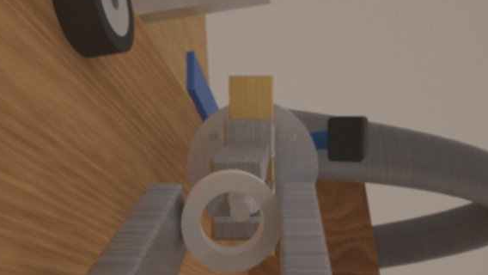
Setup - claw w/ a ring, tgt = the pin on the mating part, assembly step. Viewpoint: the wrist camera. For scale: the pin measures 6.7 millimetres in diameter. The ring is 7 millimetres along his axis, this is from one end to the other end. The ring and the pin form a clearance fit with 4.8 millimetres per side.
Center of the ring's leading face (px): x=230, y=216

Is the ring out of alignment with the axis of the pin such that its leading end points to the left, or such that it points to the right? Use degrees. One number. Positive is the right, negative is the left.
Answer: -9
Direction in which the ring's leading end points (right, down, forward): [-0.15, -0.10, 0.98]

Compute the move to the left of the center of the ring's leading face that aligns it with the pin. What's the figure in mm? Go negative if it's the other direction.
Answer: -0.2
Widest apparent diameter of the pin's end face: 20 px
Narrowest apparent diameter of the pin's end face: 20 px

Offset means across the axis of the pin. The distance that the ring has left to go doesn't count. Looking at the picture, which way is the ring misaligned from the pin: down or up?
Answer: Up
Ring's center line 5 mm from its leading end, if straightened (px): x=228, y=221
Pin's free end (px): x=240, y=212
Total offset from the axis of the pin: 5.4 mm
